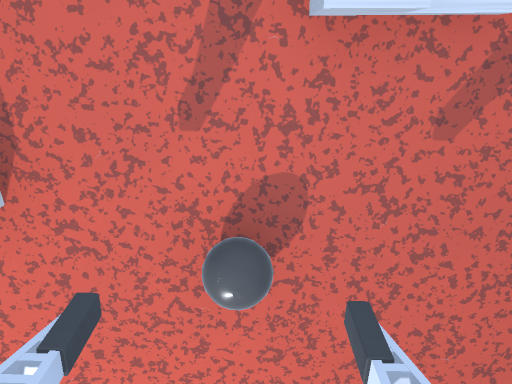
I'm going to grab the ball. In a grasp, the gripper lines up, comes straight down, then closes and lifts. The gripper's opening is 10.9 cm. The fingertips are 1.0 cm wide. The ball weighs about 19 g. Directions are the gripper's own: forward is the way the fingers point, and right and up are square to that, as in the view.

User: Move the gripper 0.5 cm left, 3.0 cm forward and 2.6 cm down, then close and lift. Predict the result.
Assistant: It slips out as the fingers close.
